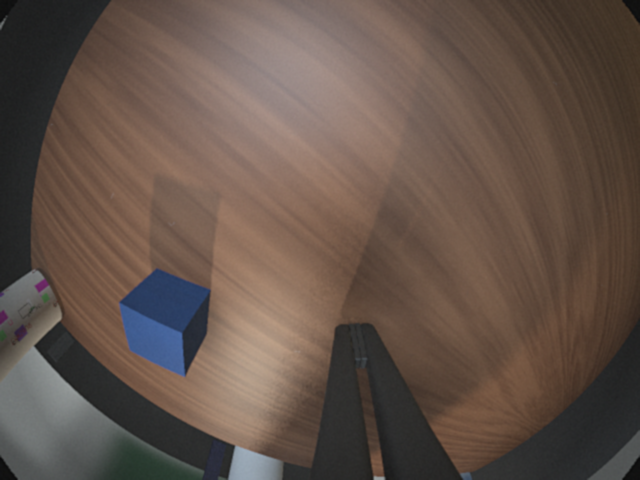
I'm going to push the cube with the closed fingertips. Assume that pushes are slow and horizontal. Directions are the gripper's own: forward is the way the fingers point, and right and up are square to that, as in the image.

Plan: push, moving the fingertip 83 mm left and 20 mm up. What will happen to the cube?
It slides, and turns counterclockwise by about 50° (seen from above).
